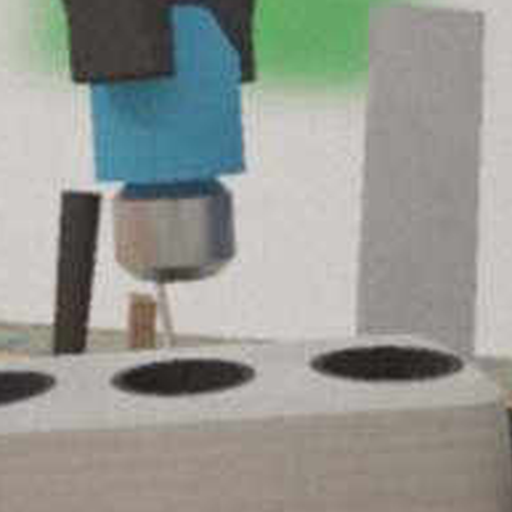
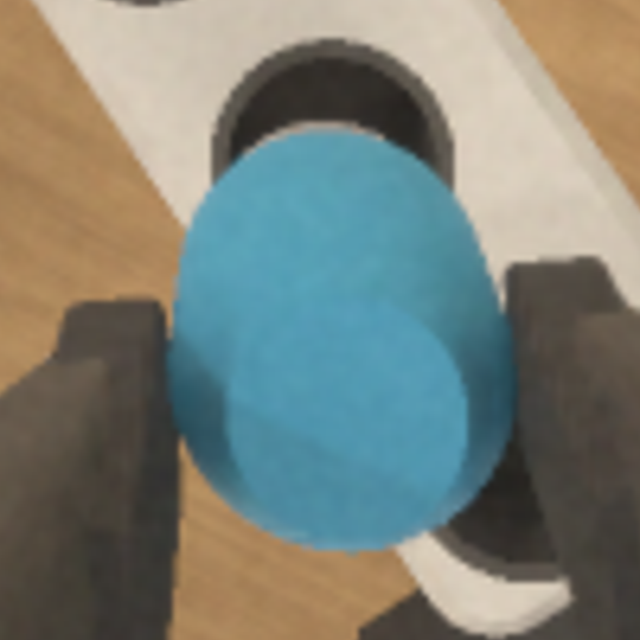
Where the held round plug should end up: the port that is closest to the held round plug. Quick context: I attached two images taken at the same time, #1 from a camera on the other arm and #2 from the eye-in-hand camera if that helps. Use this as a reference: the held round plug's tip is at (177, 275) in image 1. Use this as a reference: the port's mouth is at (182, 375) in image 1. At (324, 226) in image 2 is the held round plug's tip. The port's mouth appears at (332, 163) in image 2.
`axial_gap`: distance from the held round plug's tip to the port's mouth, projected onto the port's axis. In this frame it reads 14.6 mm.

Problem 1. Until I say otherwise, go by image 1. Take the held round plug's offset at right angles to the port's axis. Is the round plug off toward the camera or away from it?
toward

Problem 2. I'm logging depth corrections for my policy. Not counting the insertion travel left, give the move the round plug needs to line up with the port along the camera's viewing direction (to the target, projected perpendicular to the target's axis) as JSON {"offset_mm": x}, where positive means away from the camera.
{"offset_mm": 2.1}
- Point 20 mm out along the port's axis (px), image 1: (171, 235)
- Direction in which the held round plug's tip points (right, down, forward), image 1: [0.07, 1.00, -0.04]
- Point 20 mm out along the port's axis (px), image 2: (348, 226)
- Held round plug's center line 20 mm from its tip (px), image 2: (335, 315)
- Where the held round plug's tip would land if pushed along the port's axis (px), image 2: (315, 180)
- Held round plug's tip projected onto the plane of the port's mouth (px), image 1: (185, 379)

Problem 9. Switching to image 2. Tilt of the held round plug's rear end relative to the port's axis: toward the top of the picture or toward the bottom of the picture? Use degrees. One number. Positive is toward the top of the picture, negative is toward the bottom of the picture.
-2

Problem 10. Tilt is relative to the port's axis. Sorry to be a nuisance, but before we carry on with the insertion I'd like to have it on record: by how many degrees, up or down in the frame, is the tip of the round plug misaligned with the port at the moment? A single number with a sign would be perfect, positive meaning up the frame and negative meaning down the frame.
+2°

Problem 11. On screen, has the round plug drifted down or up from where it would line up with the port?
Down

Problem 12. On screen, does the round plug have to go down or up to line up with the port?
Up
